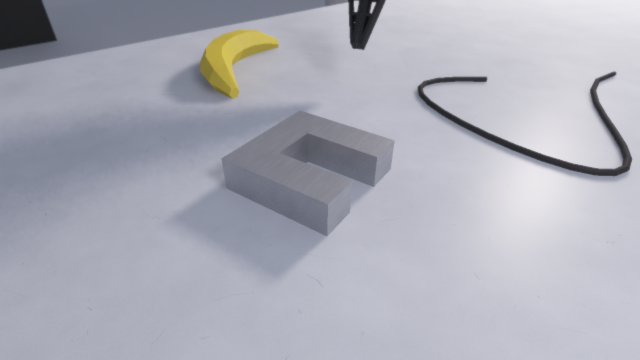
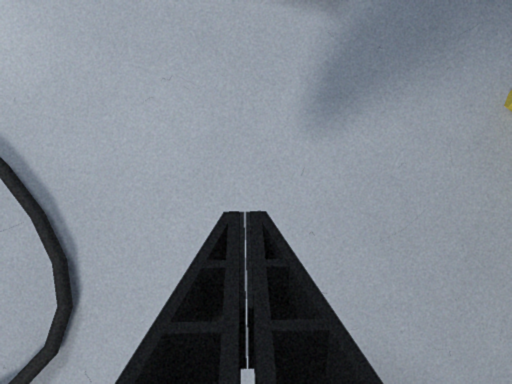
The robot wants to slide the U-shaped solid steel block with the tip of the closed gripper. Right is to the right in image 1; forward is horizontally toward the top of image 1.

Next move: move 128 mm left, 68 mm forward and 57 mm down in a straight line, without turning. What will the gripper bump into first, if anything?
The table
